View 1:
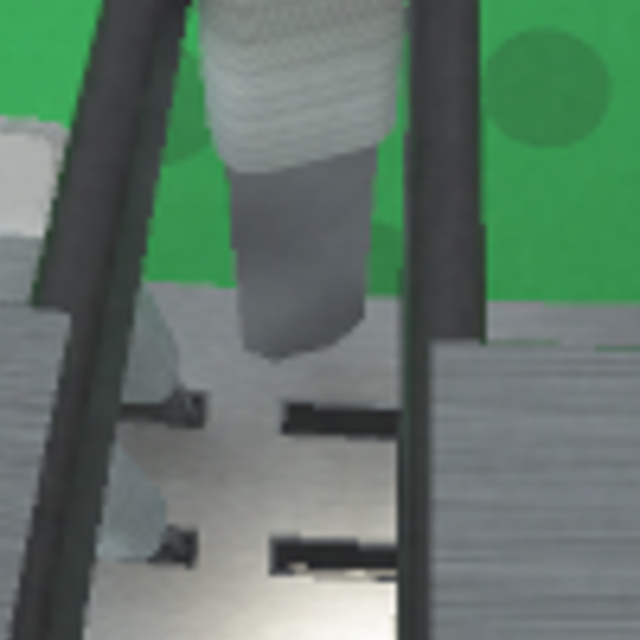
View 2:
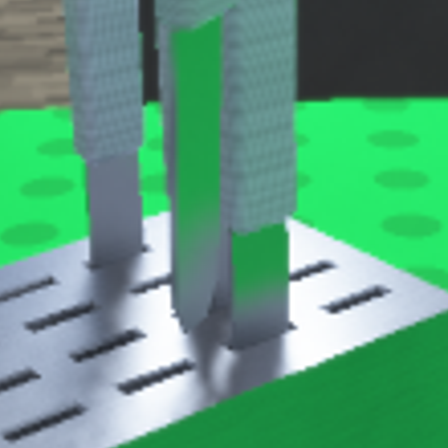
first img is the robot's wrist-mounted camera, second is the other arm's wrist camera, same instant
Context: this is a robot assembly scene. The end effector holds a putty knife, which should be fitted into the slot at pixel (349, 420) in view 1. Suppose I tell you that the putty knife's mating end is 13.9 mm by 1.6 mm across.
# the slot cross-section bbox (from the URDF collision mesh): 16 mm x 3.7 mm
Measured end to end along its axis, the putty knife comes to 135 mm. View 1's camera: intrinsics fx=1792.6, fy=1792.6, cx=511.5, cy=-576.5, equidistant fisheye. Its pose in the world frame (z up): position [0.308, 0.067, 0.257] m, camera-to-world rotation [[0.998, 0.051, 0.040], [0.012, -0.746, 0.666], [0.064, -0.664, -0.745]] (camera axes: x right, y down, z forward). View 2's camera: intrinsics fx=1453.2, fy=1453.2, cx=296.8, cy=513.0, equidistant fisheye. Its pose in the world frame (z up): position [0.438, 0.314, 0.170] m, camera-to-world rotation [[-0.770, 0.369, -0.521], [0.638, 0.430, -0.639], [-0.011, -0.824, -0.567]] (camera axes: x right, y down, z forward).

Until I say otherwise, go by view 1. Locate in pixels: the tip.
[303, 350]
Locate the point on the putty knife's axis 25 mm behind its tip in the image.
[302, 276]
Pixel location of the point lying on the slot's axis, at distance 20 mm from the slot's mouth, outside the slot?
[346, 390]
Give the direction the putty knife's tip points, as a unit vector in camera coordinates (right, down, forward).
[-0.10, 0.75, 0.66]
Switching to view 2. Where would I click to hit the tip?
[194, 324]
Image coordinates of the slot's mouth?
[156, 376]
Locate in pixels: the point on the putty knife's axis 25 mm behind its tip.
[194, 209]
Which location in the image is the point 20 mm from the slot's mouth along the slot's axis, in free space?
[150, 283]
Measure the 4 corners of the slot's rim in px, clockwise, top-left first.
[117, 386], [184, 360], [195, 366], [128, 393]
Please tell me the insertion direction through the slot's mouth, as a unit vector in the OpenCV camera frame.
[0.01, 0.82, 0.57]
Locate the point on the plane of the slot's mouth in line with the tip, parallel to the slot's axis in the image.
[197, 378]
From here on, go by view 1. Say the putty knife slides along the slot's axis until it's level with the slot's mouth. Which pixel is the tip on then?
[307, 370]
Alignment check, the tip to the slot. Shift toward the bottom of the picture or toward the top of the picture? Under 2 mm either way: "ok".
down
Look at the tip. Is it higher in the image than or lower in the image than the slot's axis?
higher
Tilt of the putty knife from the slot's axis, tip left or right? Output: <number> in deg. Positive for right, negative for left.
-2
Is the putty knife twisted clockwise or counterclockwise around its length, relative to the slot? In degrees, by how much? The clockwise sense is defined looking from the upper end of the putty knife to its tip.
20 degrees counterclockwise
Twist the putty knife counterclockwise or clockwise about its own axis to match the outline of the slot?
clockwise
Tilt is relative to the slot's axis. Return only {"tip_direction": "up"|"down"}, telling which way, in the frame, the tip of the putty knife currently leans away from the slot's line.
{"tip_direction": "down"}
